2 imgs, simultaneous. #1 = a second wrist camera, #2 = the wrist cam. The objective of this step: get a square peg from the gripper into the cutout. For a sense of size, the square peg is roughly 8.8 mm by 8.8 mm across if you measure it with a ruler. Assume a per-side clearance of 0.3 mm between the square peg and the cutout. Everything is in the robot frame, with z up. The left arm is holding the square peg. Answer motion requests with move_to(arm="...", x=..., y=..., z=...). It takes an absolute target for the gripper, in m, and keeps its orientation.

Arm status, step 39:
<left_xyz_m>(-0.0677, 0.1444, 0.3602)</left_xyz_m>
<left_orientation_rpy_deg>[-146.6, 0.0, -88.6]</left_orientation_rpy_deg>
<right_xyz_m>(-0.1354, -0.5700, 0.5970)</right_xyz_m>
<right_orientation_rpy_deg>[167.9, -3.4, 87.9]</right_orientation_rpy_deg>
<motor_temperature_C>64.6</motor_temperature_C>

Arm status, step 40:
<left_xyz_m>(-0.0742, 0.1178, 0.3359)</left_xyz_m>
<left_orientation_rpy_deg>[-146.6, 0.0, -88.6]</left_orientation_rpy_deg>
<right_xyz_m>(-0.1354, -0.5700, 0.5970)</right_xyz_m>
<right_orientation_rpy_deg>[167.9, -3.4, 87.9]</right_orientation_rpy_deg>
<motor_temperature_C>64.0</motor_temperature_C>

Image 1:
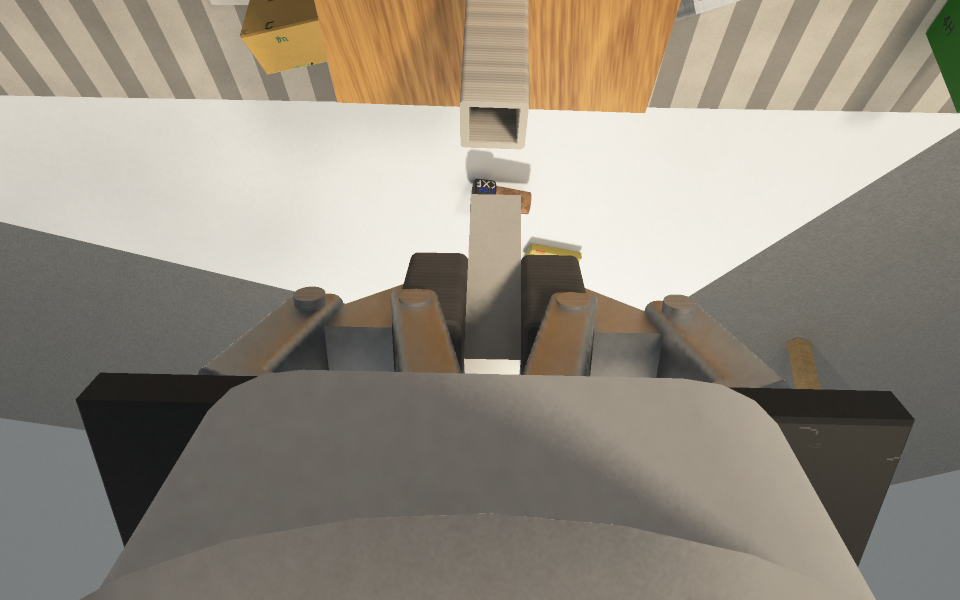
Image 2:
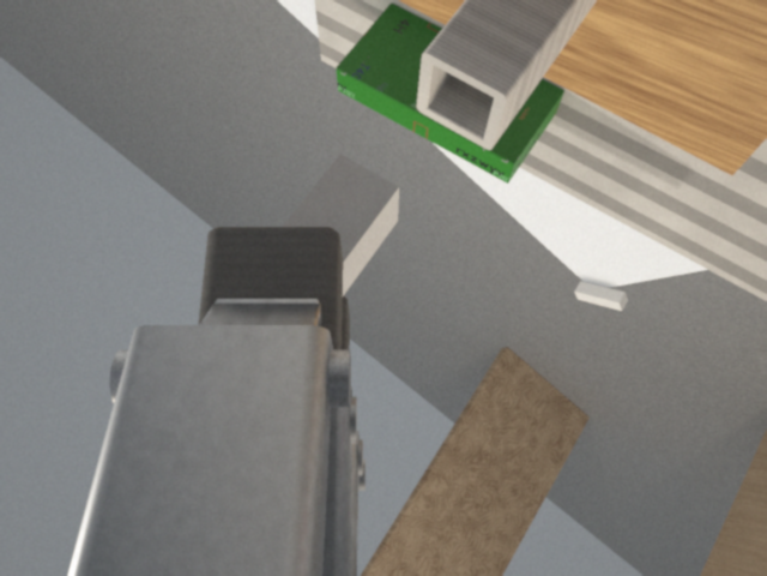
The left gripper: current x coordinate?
-0.0742 m
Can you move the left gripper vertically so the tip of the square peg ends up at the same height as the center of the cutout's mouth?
move_to(arm="left", x=-0.0742, y=0.1178, z=0.3186)
